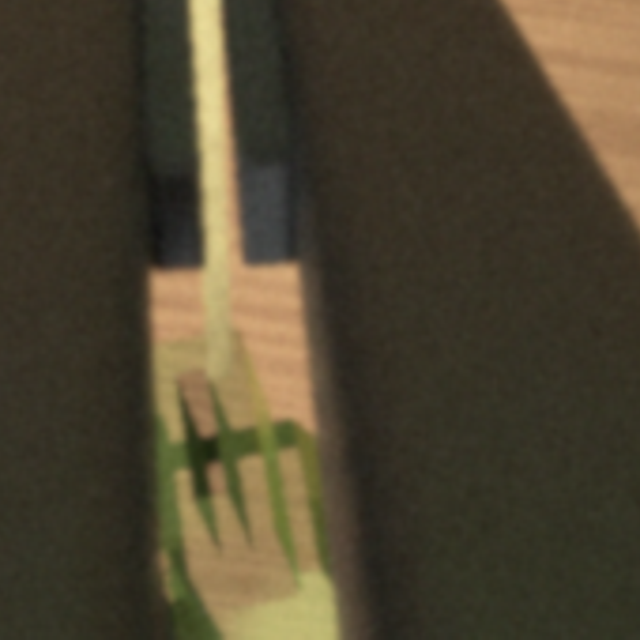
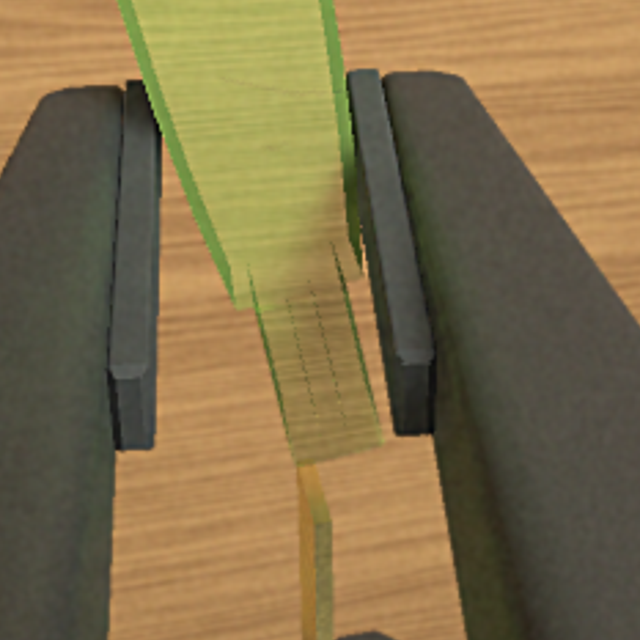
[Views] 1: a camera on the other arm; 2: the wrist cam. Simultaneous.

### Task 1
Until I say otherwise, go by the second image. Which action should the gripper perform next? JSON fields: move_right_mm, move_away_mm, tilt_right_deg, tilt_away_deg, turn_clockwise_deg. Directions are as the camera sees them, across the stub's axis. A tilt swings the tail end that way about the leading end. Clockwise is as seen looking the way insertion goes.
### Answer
{"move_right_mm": -1.3, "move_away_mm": 0.7, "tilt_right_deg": 12, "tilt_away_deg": -16, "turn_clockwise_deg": -4}
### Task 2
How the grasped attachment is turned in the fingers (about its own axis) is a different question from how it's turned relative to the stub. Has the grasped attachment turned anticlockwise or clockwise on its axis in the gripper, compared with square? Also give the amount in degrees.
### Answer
2 deg anticlockwise
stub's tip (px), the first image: (216, 328)
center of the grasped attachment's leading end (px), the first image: (200, 433)
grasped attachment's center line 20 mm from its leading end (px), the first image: (256, 559)
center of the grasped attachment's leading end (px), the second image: (331, 423)
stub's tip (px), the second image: (313, 490)
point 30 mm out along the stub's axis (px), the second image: (305, 124)
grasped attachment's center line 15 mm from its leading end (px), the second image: (280, 218)
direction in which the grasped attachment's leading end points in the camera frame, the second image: [0.23, 0.95, 0.20]
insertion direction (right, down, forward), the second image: [0.03, 0.88, 0.47]
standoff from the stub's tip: 6.7 mm
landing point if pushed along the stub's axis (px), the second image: (332, 497)
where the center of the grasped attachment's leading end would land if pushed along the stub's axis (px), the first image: (195, 344)
